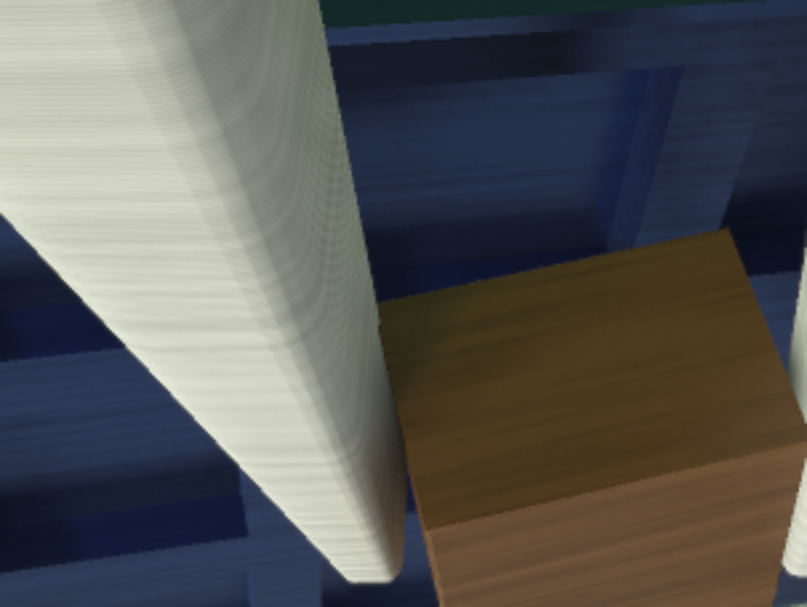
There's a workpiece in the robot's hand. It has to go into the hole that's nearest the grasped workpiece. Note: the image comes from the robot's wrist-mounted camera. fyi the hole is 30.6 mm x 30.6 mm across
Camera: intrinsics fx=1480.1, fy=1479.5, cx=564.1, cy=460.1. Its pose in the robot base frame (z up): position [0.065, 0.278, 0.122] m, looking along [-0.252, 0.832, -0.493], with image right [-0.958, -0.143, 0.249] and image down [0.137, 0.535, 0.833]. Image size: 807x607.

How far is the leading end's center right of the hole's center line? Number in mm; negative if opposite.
+1.2
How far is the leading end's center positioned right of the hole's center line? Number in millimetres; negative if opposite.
+1.2
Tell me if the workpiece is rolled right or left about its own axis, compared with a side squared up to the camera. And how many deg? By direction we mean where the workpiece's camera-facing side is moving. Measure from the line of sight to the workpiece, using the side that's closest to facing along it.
Right, 8.2°
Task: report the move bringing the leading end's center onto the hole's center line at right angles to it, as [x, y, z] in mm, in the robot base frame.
[1.3, -0.2, 0.0]
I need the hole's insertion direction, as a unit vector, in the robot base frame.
[0.00, 0.00, -1.00]
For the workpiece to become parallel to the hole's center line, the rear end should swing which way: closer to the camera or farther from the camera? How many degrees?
0.0°
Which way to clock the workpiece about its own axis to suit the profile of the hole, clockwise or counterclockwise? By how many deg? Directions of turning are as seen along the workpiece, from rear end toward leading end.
Clockwise, 9.5°
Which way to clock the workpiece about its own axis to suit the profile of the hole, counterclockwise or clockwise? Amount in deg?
Clockwise, 9.5°
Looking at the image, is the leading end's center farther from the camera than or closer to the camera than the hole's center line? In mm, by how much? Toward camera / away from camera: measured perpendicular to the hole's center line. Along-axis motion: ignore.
Farther, 0.6 mm
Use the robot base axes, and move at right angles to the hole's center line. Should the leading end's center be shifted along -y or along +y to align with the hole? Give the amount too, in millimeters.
-y, 0.2 mm
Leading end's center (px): (555, 366)
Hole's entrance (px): (492, 203)
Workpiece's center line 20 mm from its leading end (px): (618, 569)
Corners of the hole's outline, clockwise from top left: (327, 92), (684, 65), (621, 291), (324, 325)
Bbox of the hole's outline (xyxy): [324, 65, 684, 325]
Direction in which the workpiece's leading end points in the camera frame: [-0.25, -0.83, 0.49]
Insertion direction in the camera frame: [-0.25, -0.83, 0.49]
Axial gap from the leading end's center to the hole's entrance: 18.6 mm
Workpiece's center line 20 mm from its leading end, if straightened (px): (618, 569)
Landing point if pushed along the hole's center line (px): (506, 203)
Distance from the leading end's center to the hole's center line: 1.3 mm
